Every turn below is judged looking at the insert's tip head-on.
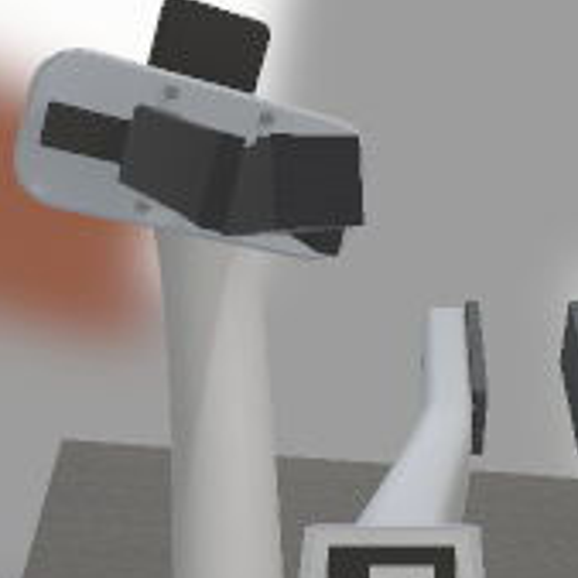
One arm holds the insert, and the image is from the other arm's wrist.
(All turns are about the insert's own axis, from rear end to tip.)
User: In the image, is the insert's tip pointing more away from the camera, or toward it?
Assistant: toward

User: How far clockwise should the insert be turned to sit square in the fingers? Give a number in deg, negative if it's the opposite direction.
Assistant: 14
